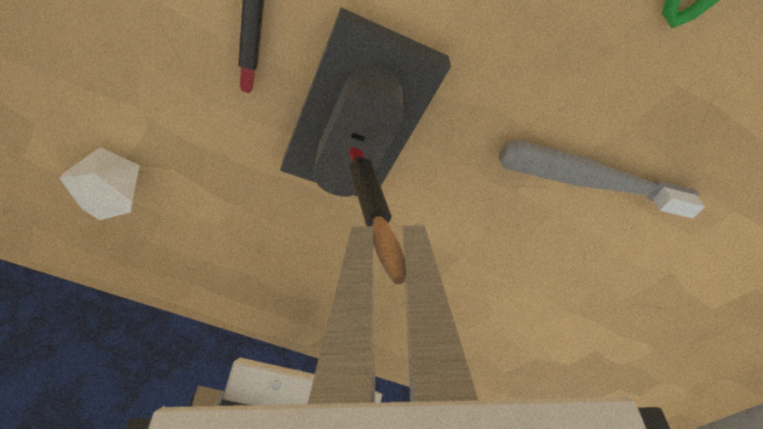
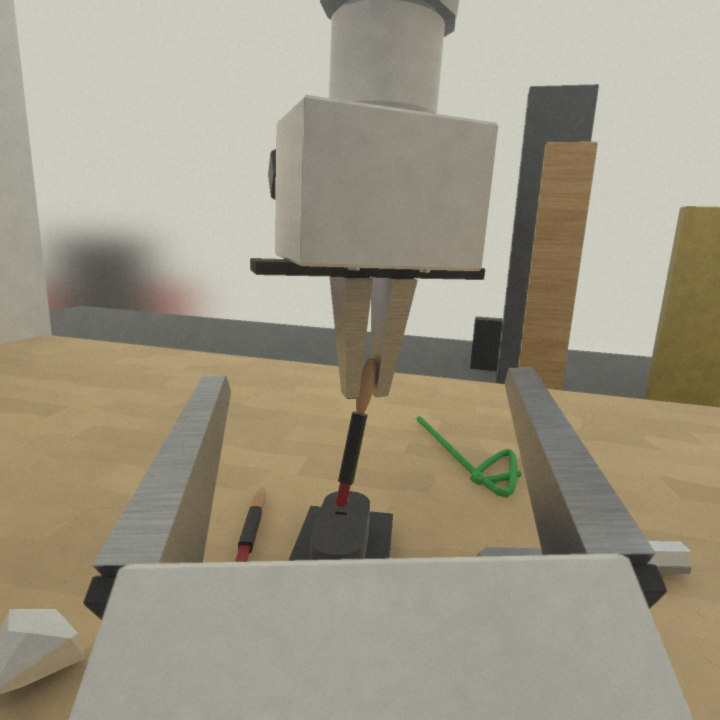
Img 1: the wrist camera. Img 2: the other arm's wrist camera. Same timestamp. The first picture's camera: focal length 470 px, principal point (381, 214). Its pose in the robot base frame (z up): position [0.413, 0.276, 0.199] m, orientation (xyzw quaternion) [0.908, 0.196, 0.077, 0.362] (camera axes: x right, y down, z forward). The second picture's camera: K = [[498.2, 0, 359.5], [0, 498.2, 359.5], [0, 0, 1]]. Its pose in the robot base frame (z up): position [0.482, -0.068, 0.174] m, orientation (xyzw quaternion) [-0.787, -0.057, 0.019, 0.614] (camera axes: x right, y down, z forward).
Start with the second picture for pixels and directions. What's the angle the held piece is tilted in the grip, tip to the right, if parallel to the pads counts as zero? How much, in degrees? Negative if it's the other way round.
-11
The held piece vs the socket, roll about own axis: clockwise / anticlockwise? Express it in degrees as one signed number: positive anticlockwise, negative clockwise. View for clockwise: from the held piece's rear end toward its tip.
-5
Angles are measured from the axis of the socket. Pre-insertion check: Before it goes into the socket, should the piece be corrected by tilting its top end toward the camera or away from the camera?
Its top end should be tilted 10° toward the camera.
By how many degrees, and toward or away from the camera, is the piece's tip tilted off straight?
10 degrees, toward the camera.
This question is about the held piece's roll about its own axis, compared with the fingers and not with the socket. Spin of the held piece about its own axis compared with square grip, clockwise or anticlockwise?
clockwise
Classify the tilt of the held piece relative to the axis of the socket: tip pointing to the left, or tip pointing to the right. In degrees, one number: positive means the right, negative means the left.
-10
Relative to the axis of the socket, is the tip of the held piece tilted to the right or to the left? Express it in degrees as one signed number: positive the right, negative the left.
-10
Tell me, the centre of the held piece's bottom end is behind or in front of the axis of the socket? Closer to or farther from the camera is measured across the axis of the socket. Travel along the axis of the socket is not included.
in front
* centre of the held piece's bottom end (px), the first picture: (355, 149)
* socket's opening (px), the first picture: (358, 137)
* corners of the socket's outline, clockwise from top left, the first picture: (352, 132), (365, 137), (363, 142), (350, 137)
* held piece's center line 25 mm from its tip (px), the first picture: (365, 181)
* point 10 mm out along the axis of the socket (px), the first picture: (357, 150)
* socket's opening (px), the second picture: (341, 513)
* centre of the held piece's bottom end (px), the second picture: (340, 506)
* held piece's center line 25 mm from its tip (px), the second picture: (350, 460)
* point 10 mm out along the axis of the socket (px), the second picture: (341, 496)
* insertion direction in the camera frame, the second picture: [-0.04, 0.97, 0.24]
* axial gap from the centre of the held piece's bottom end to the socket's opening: 5.7 mm
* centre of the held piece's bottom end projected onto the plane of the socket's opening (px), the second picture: (340, 516)
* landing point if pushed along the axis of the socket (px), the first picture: (355, 141)
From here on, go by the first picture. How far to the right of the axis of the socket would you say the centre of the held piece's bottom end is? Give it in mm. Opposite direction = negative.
-0.9
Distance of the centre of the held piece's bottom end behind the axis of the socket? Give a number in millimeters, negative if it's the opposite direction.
2.5
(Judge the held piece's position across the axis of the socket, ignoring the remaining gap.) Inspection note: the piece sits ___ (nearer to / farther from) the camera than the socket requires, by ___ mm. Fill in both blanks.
Farther from, 2.5 mm
